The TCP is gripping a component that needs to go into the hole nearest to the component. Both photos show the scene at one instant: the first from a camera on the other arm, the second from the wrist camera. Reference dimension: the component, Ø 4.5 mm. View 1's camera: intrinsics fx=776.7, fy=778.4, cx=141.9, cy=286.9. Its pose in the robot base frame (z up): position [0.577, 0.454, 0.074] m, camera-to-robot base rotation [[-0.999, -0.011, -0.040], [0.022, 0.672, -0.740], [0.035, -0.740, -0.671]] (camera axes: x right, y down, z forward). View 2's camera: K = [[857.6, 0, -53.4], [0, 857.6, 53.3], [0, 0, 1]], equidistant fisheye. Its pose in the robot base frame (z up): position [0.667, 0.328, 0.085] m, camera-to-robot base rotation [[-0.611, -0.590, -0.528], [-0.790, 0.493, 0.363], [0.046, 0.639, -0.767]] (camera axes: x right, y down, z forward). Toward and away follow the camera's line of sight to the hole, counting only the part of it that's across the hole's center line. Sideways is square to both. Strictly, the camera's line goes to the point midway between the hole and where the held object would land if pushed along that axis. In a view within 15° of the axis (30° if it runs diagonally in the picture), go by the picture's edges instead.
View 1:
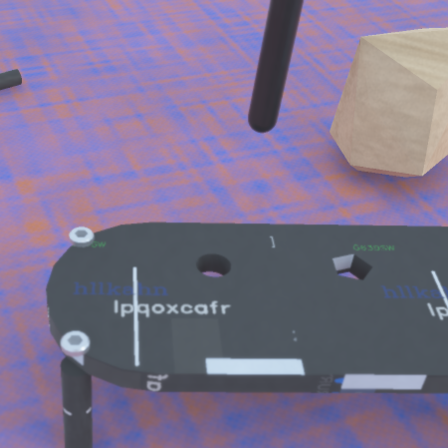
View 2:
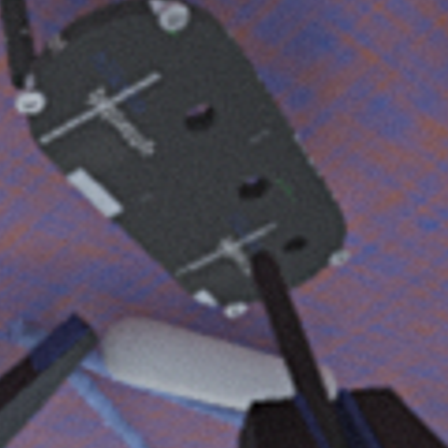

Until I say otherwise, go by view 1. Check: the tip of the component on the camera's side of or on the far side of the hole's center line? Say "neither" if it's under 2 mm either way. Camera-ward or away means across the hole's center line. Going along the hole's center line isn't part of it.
neither
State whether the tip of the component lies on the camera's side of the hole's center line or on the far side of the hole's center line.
far side
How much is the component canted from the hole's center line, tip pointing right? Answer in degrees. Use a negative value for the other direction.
-2.7
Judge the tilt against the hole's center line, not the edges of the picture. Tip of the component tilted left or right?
Left
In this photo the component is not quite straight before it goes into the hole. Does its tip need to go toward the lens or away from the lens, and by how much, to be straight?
Away from the lens, 2.4°
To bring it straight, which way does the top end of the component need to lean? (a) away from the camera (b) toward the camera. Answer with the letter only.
b
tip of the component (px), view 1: (259, 130)
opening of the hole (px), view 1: (213, 265)
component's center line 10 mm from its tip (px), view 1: (272, 69)
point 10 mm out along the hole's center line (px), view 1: (219, 219)
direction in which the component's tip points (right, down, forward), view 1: [-0.09, 0.76, 0.64]
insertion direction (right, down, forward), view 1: [-0.03, 0.74, 0.67]
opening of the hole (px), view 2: (200, 119)
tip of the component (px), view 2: (258, 253)
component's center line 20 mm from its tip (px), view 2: (301, 364)
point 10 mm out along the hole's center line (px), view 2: (216, 161)
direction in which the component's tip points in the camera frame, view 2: [-0.10, -0.65, 0.75]
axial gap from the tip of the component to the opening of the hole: 27 mm
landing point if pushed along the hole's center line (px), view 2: (214, 131)
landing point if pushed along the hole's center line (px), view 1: (239, 263)
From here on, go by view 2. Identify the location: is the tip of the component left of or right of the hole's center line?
right
